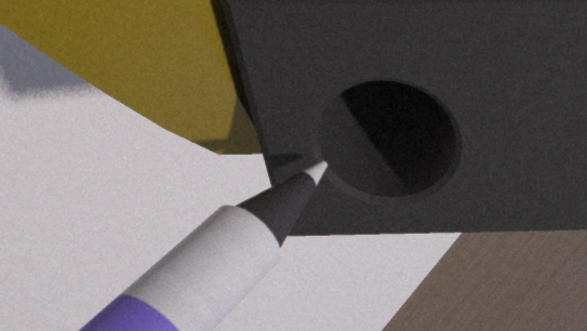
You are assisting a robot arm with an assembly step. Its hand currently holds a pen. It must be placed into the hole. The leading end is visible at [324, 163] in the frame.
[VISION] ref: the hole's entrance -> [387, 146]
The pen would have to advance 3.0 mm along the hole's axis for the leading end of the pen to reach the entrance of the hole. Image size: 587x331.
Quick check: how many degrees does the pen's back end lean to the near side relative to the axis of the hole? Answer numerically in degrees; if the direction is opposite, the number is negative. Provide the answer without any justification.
-9
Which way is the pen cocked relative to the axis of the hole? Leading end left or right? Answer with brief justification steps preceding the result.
Leading end at [324, 163]
20 mm back along its center line: [185, 295]
If it were straight, that would be at [292, 309]
The difference has a component of 113.6 px left
At about 12.92 px/mm, that's 113.6 / 12.92 = 8.8 mm
Its back end leans asin(8.8 / 20) = 26° that way, so its leading end points right
Answer: right
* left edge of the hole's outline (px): [317, 132]
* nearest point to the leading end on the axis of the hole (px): [385, 162]
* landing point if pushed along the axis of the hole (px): [327, 147]
